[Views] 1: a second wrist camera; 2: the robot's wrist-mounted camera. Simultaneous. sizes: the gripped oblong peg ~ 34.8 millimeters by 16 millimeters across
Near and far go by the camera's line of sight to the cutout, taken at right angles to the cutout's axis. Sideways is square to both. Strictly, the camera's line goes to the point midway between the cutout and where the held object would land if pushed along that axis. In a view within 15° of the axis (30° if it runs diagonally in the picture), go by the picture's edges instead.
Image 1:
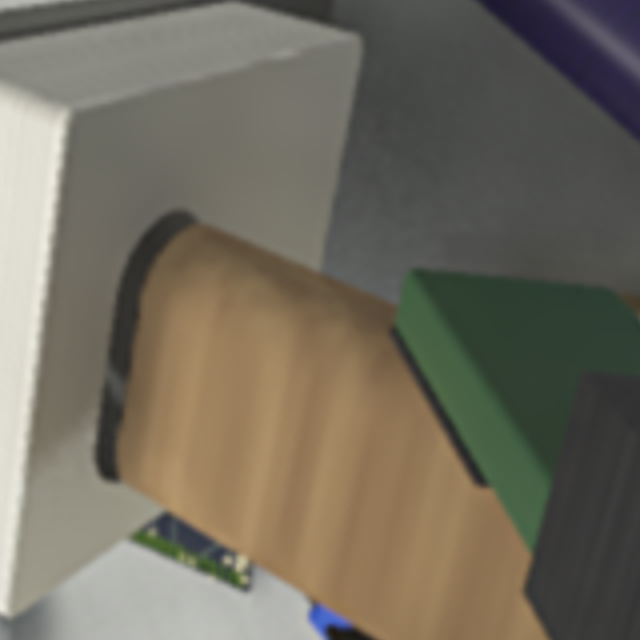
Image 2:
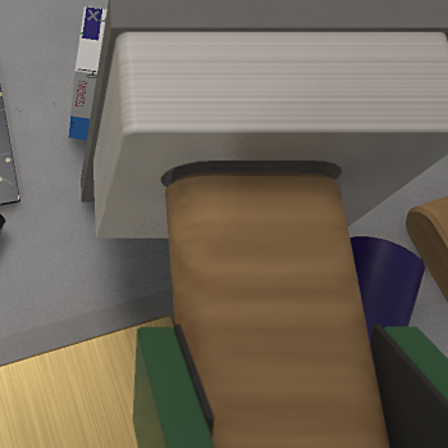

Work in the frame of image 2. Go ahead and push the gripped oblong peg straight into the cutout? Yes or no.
Yes. It's lined up and straight, so slide it straight in.
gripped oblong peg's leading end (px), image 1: [162, 353]
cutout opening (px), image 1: [149, 348]
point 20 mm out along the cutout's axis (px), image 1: [293, 422]
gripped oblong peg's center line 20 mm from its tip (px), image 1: [307, 429]
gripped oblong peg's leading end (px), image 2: [250, 185]
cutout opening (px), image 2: [249, 177]
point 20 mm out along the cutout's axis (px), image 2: [263, 274]
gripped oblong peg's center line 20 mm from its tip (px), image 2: [263, 283]
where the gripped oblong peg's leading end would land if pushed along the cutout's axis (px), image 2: [249, 178]
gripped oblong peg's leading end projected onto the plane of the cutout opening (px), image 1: [151, 347]
